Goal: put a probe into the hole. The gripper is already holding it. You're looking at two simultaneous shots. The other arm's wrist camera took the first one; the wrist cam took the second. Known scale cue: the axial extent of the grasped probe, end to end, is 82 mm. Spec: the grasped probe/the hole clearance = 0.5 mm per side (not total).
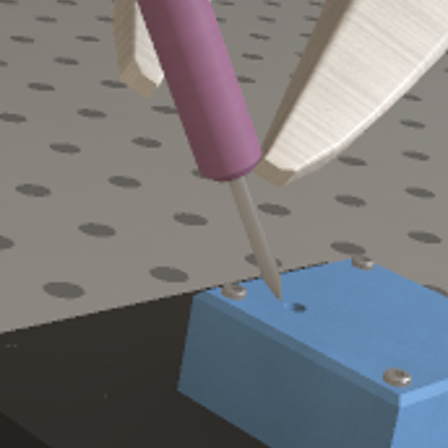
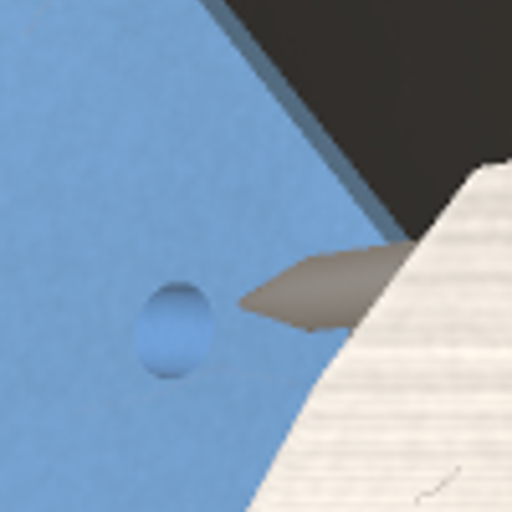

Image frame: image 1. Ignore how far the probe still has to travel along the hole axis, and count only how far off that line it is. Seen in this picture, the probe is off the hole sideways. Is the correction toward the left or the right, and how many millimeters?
Toward the right, 3.2 mm

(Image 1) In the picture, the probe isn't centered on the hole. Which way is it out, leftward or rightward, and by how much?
Leftward, 3.2 mm

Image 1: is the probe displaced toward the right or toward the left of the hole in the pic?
toward the left

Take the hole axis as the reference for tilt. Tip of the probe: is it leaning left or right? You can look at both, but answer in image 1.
Right.

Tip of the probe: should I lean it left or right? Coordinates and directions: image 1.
Left.

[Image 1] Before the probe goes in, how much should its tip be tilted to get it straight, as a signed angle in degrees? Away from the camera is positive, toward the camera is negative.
-8°

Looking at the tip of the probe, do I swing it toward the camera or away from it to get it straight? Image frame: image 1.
Toward

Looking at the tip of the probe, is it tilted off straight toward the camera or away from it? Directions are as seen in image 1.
Away

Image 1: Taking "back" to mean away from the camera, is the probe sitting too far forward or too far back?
too far forward
